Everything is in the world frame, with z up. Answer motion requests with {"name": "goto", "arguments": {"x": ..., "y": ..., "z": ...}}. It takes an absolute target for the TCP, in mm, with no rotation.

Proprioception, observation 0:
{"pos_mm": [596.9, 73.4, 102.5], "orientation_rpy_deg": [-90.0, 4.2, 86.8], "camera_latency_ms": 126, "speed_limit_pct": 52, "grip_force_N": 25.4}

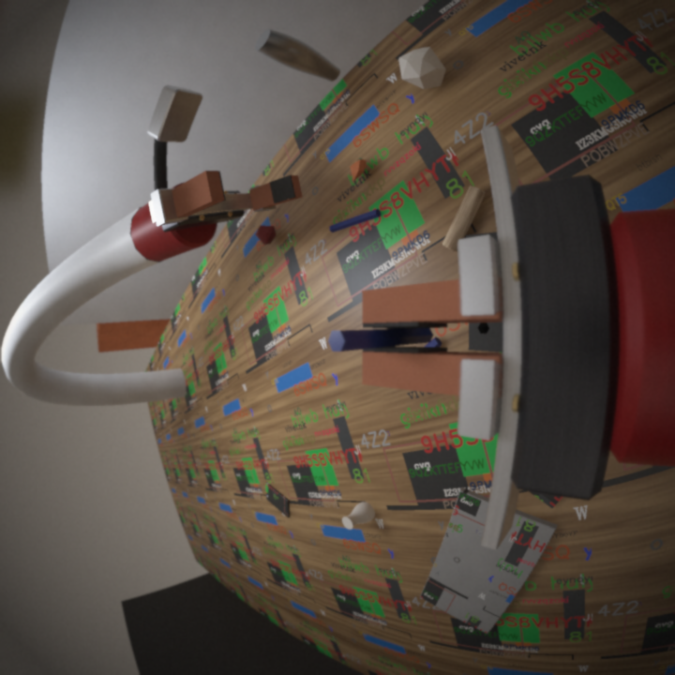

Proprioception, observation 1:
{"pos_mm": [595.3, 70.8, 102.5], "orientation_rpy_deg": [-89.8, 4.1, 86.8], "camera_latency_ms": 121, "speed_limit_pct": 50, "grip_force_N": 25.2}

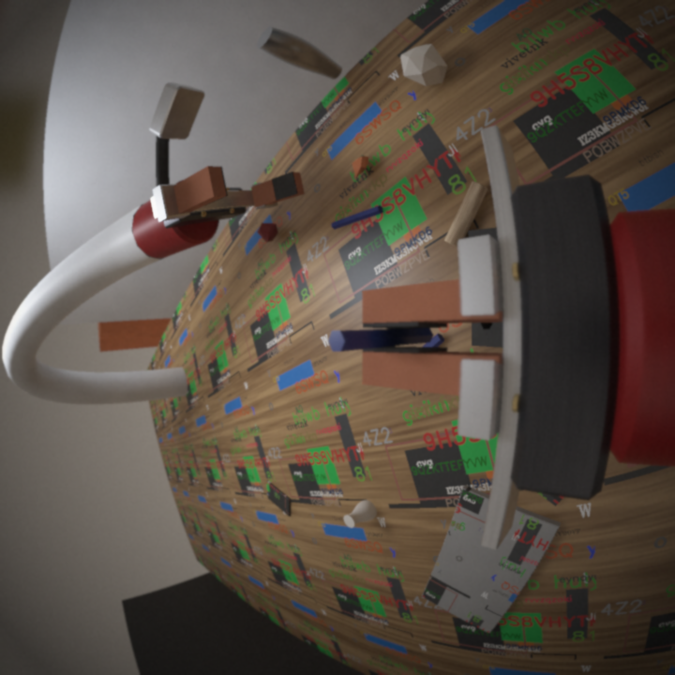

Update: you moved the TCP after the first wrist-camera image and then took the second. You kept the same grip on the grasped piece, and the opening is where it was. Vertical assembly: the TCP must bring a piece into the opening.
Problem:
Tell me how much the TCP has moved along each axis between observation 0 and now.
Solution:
[-1.6, -2.6, 0.0]

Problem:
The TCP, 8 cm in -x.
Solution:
{"name": "goto", "arguments": {"x": 515.3, "y": 70.8, "z": 102.5}}
